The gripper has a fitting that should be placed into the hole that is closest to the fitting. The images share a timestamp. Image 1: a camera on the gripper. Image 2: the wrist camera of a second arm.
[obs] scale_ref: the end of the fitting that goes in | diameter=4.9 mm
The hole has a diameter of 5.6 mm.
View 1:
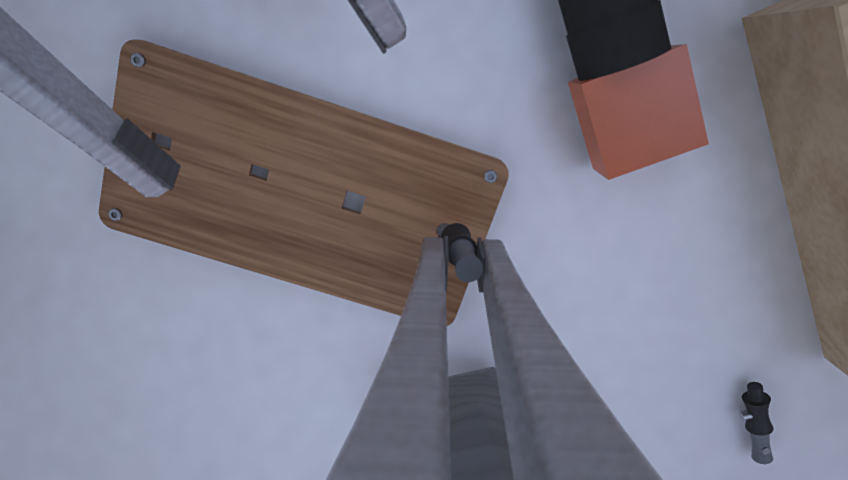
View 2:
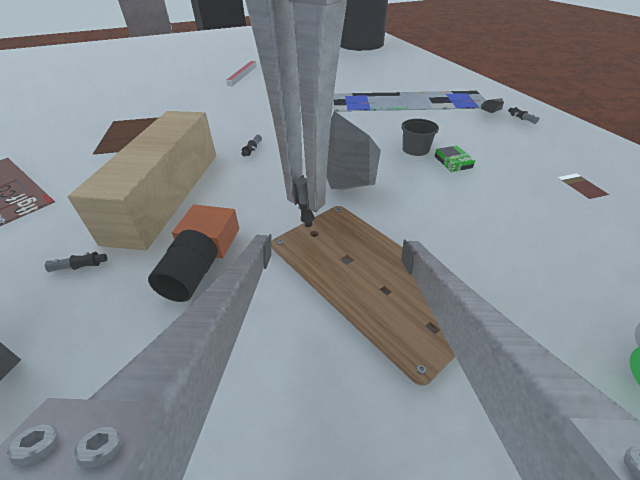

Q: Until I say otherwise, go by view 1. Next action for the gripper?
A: Swing the fitting's rear end 5.7° to the left, pivoting on its leading end. Shift the fitting 2.6 mm to the left and 2.0 mm further from the camera. Then slide it straight in.
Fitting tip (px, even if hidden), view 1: (453, 232)
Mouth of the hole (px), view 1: (445, 231)
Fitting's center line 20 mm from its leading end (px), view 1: (462, 254)
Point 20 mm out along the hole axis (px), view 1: (445, 253)
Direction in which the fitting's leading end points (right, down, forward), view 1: [-0.09, -0.30, 0.95]
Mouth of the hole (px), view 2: (314, 233)
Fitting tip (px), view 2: (308, 225)
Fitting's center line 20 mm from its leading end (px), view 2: (304, 197)
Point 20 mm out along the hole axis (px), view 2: (313, 208)
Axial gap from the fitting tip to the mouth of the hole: 7.7 mm
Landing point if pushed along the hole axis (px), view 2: (309, 234)
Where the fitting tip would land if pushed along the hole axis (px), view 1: (453, 225)
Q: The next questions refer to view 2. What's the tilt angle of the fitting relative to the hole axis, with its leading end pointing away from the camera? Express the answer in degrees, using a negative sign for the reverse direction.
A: -2.6
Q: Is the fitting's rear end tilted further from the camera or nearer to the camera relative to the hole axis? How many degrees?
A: 2.6° further
